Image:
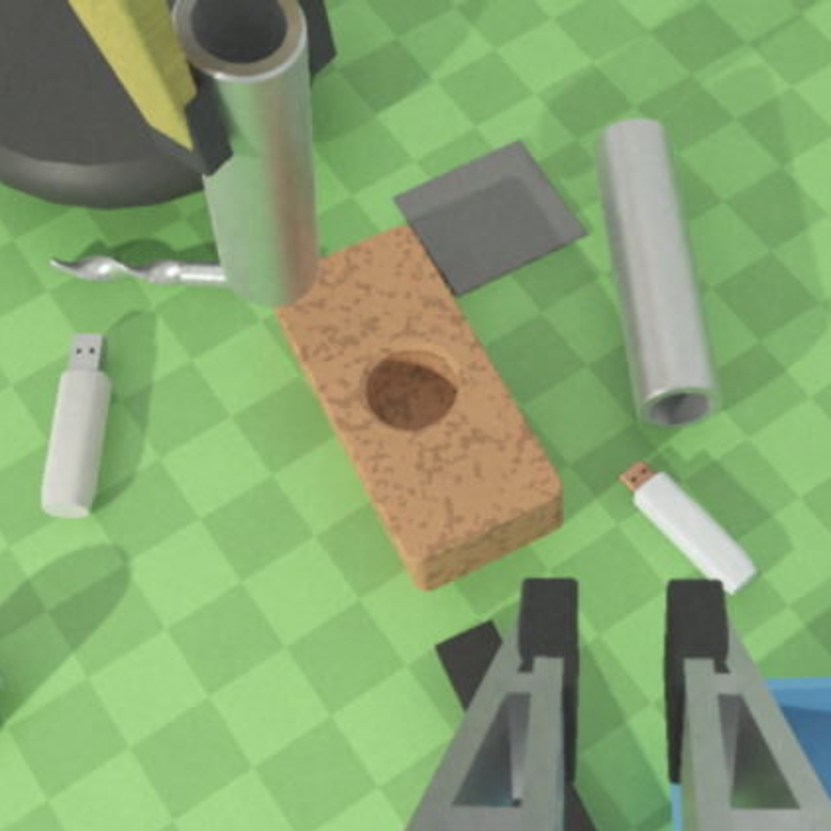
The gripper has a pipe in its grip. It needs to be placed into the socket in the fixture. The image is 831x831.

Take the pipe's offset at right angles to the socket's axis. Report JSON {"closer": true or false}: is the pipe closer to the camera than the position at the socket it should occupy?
{"closer": false}

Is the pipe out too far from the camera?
Yes

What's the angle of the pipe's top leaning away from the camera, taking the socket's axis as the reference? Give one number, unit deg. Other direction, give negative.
-10

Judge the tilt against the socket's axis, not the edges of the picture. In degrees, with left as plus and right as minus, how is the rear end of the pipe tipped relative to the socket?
-7°

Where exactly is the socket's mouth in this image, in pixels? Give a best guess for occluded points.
(411,385)

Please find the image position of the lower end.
(270,263)

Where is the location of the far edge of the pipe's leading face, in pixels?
(258,221)

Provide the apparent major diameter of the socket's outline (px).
93 px

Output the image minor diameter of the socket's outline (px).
79 px

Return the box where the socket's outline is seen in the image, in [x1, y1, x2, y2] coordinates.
[364, 346, 457, 426]

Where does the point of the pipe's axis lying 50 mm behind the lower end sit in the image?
(255,145)

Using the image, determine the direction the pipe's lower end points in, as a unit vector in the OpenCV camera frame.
[-0.18, 0.26, 0.95]

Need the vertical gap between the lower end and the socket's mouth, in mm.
25.3 mm

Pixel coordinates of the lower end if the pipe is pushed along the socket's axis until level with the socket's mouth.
(293,321)

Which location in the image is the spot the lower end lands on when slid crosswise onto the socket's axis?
(397,331)

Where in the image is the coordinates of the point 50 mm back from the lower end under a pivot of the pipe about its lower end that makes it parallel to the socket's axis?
(214,117)
